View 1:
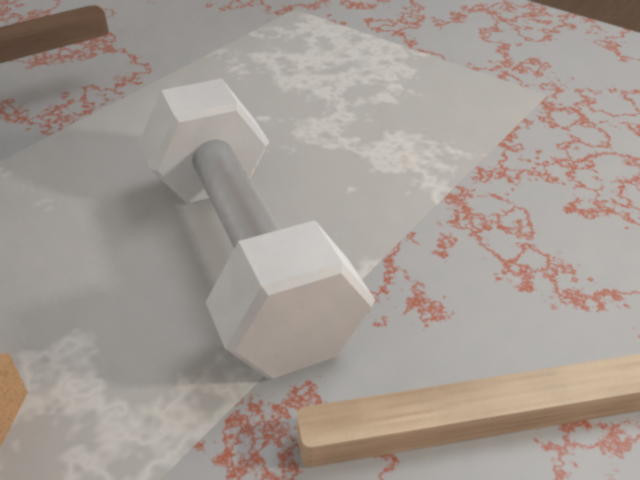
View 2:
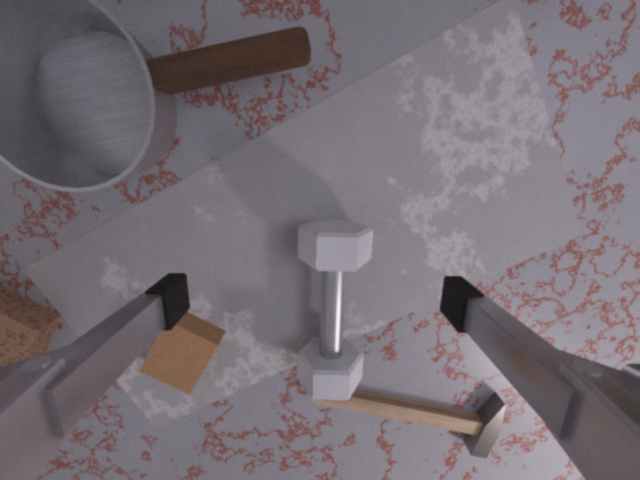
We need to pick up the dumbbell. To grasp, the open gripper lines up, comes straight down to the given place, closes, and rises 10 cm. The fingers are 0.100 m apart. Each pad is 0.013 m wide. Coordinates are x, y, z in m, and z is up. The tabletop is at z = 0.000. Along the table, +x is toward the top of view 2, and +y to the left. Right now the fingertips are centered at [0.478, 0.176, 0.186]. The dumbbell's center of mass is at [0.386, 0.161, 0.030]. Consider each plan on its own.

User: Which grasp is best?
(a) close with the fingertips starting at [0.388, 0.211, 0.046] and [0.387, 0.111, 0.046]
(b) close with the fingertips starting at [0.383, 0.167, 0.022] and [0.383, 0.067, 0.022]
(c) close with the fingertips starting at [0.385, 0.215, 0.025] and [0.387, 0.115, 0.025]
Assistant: (c)
